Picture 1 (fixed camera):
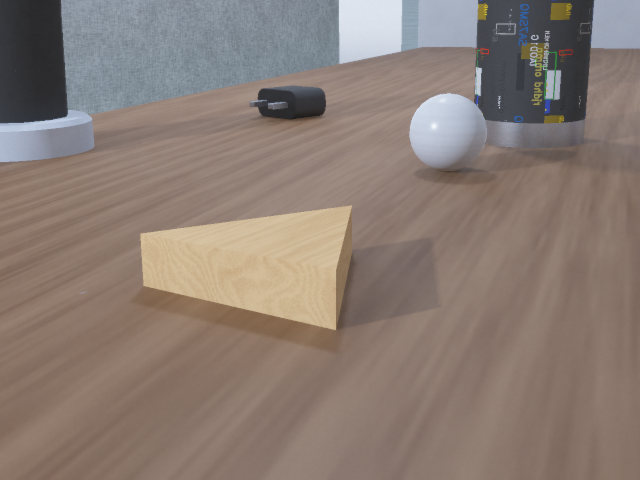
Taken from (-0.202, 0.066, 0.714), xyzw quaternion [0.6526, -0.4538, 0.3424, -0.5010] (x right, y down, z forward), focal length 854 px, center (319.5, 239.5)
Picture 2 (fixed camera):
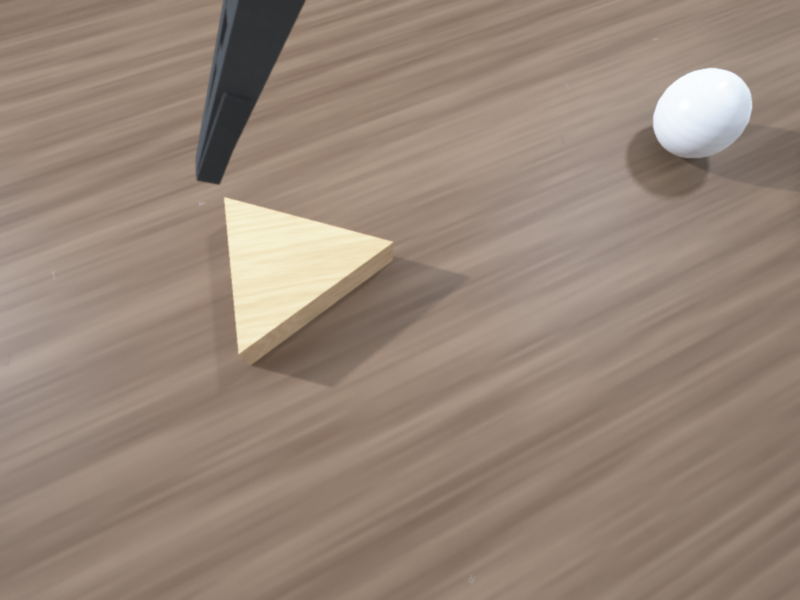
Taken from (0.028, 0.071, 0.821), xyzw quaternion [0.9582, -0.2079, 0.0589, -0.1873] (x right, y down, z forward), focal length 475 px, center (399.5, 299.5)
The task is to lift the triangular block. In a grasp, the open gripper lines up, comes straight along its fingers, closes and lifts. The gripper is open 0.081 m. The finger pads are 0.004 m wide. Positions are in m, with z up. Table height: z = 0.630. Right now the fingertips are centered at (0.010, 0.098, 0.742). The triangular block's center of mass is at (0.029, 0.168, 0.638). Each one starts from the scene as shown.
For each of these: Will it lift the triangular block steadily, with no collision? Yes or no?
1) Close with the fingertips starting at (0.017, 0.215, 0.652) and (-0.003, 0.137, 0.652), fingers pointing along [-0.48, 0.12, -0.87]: No
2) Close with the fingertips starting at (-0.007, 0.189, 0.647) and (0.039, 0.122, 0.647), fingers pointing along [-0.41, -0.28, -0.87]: No
